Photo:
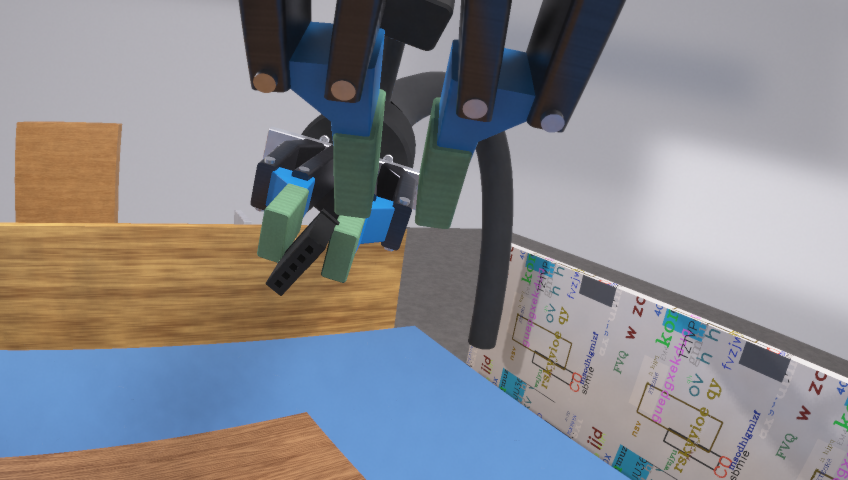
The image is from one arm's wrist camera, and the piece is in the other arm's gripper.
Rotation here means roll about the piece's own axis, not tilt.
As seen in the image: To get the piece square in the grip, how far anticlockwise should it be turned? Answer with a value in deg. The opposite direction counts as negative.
26

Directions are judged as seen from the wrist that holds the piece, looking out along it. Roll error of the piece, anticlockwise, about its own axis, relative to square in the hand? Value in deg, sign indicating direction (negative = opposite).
26

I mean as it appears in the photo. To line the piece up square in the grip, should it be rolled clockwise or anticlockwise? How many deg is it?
Anticlockwise, 26 deg
